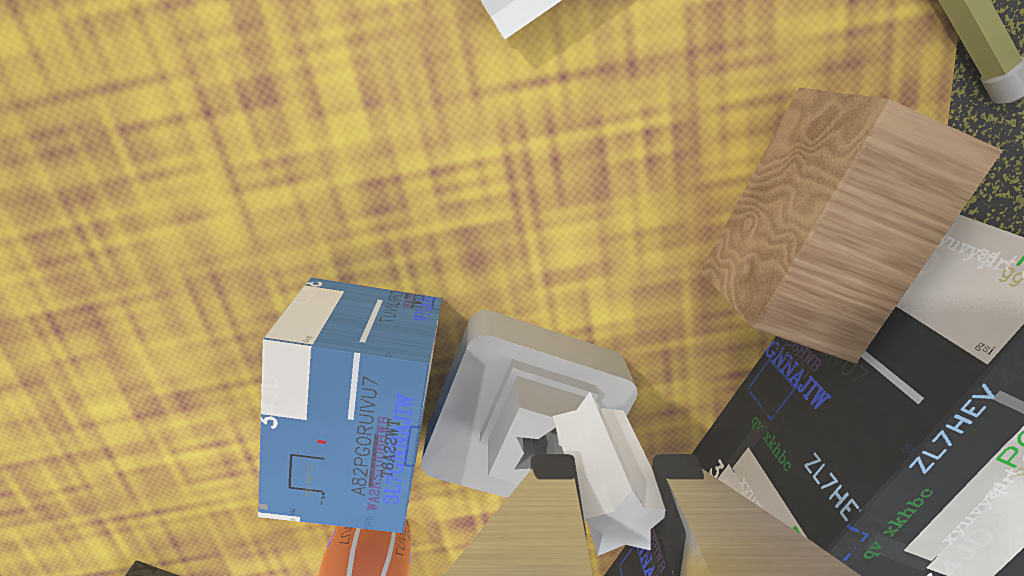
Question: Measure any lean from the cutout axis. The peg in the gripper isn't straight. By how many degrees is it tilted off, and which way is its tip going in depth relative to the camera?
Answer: 3.1°, tip toward the camera
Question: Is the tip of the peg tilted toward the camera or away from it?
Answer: toward
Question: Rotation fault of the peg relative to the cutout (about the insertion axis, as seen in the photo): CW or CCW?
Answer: CCW
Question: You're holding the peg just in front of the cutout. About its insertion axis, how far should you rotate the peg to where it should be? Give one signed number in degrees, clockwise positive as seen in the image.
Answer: +21.0°
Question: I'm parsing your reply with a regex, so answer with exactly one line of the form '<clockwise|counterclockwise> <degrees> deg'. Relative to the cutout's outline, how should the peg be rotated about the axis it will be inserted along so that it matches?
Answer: clockwise 21.0 deg
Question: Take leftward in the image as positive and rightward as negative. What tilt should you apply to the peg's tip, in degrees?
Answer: -4.6°
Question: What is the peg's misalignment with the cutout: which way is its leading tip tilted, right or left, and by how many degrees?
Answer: Left, 4.6 degrees
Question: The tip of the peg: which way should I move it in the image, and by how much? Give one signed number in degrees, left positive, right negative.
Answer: -4.6°
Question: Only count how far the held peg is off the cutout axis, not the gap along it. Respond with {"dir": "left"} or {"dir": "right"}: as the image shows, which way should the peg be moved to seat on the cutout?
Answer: {"dir": "left"}
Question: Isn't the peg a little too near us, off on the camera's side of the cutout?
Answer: Yes
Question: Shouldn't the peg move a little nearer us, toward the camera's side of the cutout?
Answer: No
